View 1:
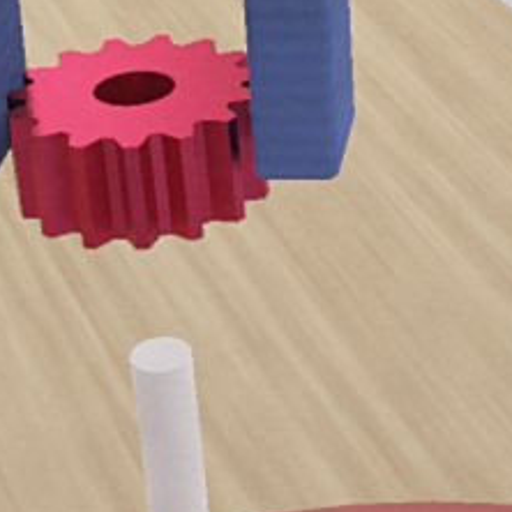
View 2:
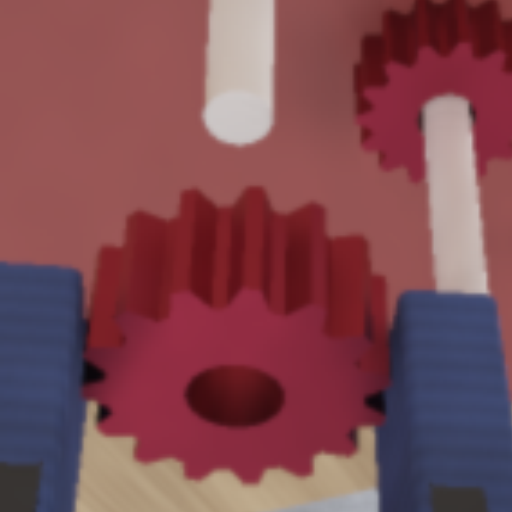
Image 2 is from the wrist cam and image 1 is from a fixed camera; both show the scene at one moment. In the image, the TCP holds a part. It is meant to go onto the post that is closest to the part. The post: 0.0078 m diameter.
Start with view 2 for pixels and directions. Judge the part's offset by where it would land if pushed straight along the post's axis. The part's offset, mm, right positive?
0.8 mm

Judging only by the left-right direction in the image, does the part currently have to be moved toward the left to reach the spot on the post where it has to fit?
Yes

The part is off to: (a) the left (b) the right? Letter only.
b

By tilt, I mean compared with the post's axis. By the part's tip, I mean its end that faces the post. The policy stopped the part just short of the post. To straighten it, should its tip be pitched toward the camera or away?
Its tip should be pitched toward the camera.

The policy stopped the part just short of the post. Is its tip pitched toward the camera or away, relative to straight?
Its tip is pitched away from the camera.

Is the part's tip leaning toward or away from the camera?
It's leaning away from the camera.

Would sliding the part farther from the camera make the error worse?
Yes
